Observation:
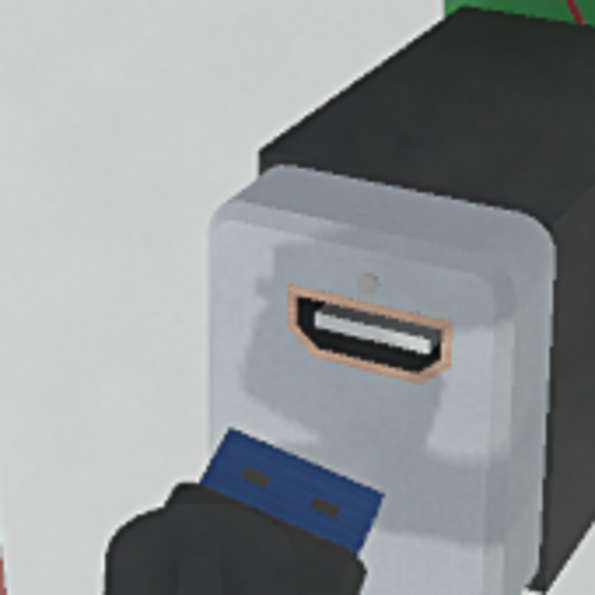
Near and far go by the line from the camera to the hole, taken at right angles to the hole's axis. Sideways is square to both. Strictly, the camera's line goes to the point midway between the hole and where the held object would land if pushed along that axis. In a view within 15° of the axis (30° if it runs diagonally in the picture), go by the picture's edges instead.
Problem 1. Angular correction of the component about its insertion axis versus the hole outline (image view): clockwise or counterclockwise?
counterclockwise
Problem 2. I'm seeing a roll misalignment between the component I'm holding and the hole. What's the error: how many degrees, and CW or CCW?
16° CW
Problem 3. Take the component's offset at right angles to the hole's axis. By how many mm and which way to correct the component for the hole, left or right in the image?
4.5 mm left
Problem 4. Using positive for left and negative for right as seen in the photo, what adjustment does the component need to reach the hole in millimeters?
+4.5 mm
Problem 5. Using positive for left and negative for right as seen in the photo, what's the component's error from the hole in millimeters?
-4.5 mm
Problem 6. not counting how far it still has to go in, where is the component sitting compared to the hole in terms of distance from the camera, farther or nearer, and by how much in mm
farther, 2.7 mm
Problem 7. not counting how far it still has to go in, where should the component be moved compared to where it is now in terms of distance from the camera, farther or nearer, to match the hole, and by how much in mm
nearer, 2.7 mm
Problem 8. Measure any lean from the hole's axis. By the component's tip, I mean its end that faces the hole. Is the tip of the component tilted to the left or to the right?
The tip is tilted to the left.
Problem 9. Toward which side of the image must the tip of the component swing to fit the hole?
Right
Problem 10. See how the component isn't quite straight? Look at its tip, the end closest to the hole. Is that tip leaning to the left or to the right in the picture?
Left
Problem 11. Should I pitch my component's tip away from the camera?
Yes.
